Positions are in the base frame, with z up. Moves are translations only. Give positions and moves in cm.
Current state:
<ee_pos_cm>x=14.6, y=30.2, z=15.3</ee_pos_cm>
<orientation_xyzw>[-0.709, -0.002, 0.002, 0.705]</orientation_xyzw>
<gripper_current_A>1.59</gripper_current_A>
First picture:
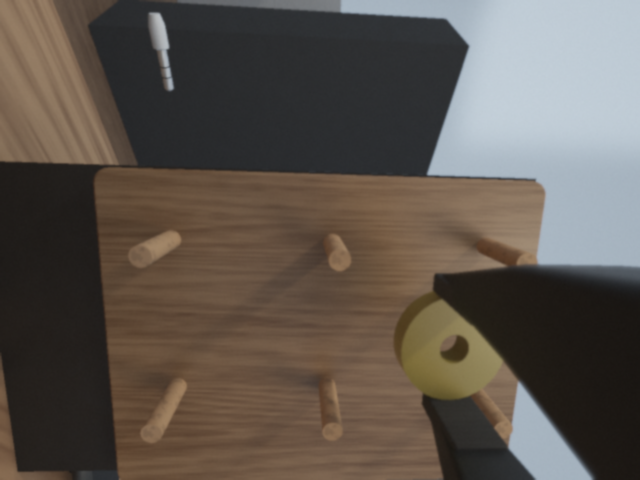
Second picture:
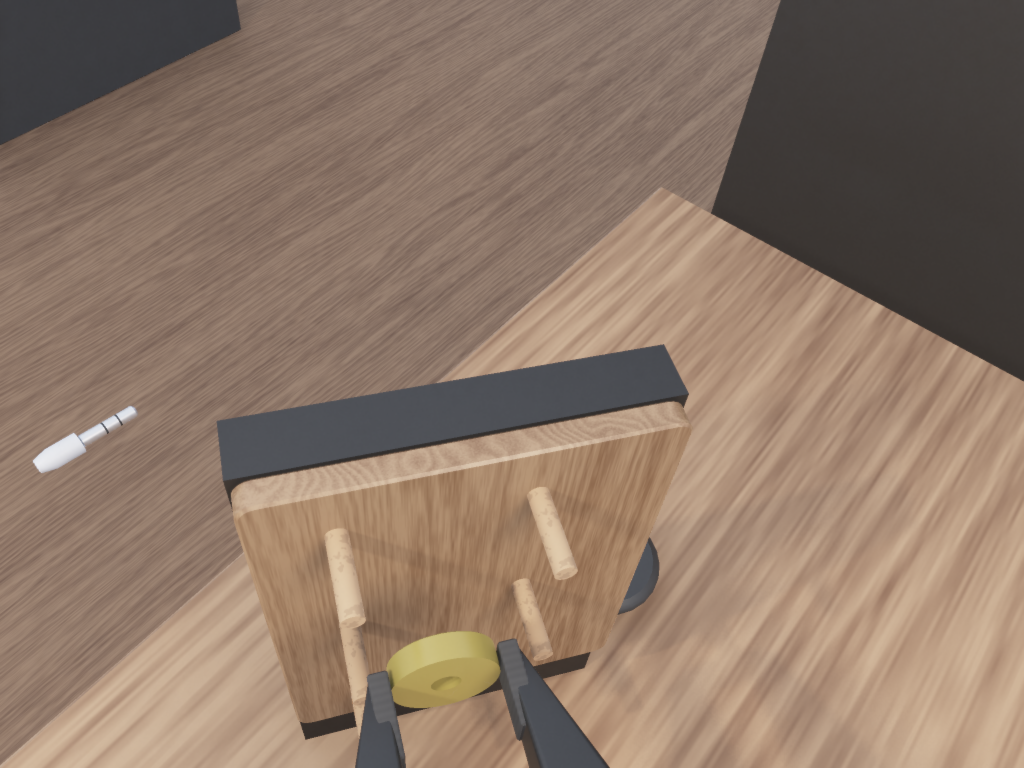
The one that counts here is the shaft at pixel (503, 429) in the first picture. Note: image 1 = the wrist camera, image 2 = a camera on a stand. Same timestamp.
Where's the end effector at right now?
x=14.6, y=30.2, z=15.3
